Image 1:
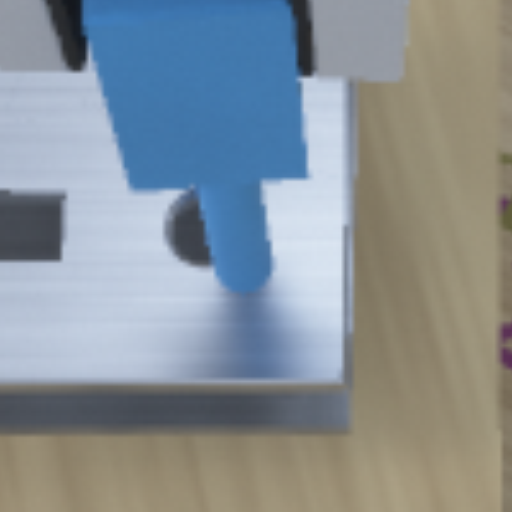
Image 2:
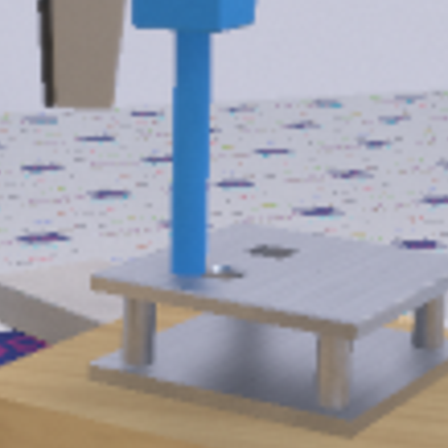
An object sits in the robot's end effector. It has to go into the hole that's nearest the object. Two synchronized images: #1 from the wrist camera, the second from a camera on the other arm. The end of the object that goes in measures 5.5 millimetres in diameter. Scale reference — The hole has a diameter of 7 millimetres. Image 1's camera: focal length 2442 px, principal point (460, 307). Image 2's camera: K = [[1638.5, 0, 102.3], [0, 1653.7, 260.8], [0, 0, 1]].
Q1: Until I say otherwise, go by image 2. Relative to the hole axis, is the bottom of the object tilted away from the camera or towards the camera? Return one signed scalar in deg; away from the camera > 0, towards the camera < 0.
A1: 0
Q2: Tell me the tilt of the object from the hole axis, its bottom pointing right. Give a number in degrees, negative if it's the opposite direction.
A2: 1
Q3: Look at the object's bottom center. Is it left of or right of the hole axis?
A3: left
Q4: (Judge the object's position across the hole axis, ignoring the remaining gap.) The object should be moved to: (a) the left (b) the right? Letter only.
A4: b
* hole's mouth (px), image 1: (208, 226)
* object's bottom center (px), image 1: (243, 265)
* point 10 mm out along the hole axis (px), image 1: (198, 185)
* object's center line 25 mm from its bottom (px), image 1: (224, 161)
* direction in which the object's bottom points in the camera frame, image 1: [-0.02, 0.32, 0.95]
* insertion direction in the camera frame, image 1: [-0.01, 0.33, 0.94]
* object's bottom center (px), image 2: (187, 271)
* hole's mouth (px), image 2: (221, 272)
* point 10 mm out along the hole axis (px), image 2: (224, 206)
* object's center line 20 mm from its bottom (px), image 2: (191, 138)
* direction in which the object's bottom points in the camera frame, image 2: [-0.01, 0.97, 0.24]
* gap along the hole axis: 0.2 mm
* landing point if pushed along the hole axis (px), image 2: (187, 272)
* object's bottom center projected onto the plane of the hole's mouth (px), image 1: (243, 265)
